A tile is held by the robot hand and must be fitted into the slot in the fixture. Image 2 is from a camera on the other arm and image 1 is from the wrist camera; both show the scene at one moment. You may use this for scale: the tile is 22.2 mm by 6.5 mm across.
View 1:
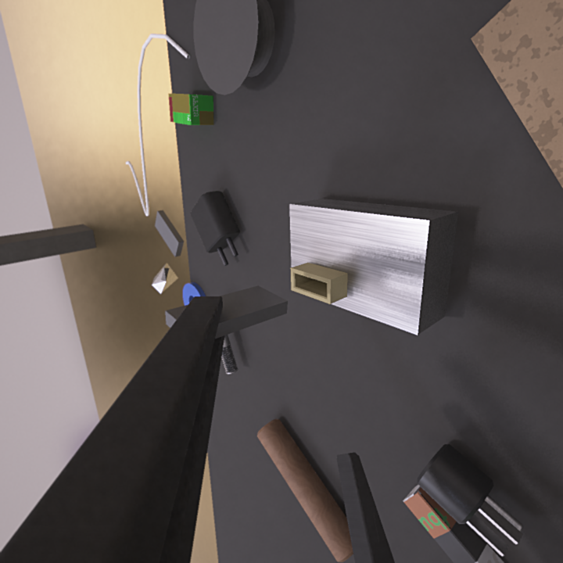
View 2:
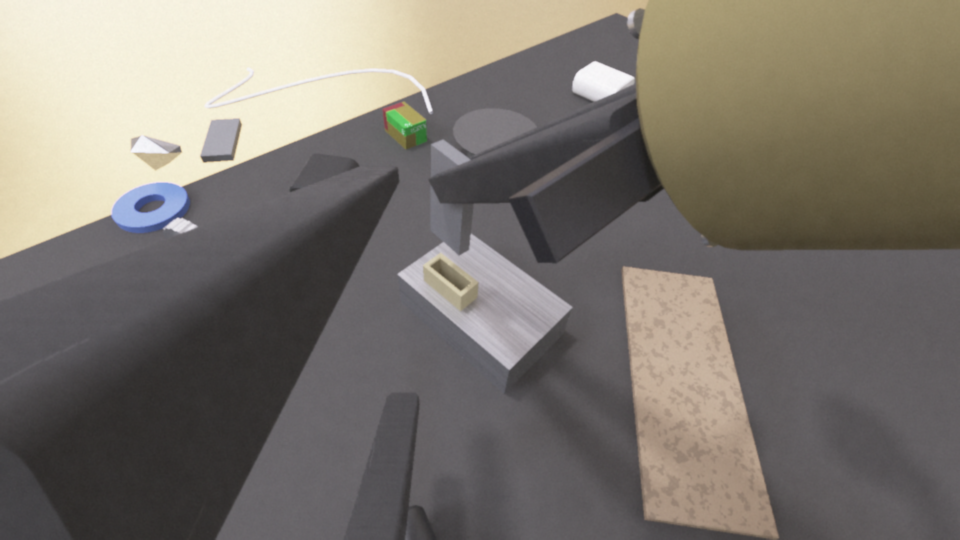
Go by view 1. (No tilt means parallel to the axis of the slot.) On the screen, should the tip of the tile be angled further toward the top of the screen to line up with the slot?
Yes
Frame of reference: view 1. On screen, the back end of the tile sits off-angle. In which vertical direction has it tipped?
Up
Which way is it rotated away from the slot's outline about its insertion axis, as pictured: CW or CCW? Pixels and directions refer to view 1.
CW
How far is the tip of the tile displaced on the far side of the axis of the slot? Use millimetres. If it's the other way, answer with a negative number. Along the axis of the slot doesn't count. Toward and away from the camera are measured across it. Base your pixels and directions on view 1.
0.7
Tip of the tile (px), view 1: (272, 298)
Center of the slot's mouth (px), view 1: (309, 285)
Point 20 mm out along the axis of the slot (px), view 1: (281, 295)
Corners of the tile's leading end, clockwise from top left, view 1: (258, 285), (288, 300), (287, 313), (258, 297)
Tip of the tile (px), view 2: (449, 240)
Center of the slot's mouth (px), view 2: (450, 273)
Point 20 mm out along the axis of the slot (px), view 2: (450, 248)
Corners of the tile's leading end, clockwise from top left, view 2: (430, 230), (440, 225), (469, 250), (458, 256)
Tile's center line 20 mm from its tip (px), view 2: (451, 209)
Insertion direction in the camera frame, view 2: [-0.06, 0.66, 0.75]
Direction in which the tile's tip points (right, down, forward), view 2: [-0.09, 0.68, 0.72]
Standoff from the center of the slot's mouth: 25.6 mm
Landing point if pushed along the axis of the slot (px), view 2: (449, 273)
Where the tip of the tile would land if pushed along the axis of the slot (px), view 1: (308, 285)
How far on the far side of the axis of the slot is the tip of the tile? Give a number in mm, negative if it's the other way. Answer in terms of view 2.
0.4
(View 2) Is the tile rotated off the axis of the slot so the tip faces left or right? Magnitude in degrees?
2° left
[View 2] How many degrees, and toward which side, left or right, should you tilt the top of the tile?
2 degrees, left
